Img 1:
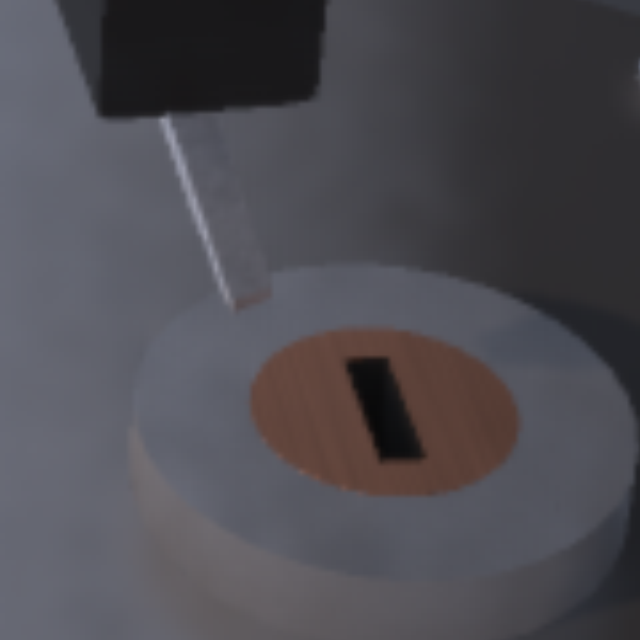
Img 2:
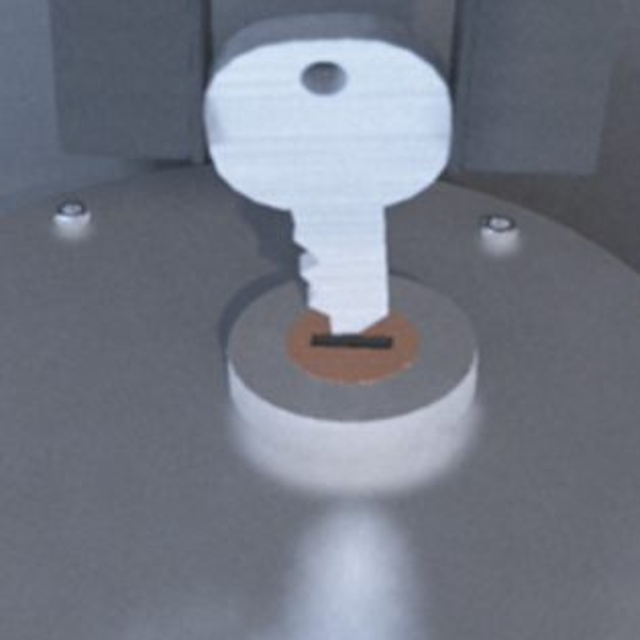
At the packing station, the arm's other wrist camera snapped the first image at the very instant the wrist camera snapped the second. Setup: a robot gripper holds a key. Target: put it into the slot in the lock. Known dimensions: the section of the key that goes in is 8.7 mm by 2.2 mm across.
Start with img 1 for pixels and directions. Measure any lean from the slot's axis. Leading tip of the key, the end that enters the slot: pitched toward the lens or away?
Away
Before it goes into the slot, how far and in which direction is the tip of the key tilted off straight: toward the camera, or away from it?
4° away from the camera
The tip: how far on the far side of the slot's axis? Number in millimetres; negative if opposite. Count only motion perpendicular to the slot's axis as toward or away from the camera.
-2
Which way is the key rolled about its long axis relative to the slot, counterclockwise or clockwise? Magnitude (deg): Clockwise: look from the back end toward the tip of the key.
counterclockwise, 4°
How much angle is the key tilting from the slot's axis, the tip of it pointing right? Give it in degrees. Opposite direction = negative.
18
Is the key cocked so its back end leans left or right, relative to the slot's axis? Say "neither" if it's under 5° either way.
left
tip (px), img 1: x=245, y=292
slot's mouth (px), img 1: x=383, y=408
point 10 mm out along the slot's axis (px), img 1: x=398, y=256
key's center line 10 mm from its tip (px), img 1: x=194, y=140
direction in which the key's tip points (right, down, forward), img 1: [0.29, 0.84, 0.46]
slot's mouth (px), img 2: x=351, y=341
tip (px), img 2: x=345, y=323
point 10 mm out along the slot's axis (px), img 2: x=350, y=265
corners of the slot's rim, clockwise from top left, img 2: x=312, y=332, x=393, y=336, x=392, y=350, x=309, y=346
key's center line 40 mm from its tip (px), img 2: x=321, y=30
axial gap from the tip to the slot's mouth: 8 mm
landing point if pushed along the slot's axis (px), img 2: x=346, y=388
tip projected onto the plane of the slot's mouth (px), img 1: x=237, y=419
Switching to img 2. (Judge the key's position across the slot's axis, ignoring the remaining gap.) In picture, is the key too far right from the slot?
No
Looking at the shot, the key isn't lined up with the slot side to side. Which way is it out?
Left
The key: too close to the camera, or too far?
Too close
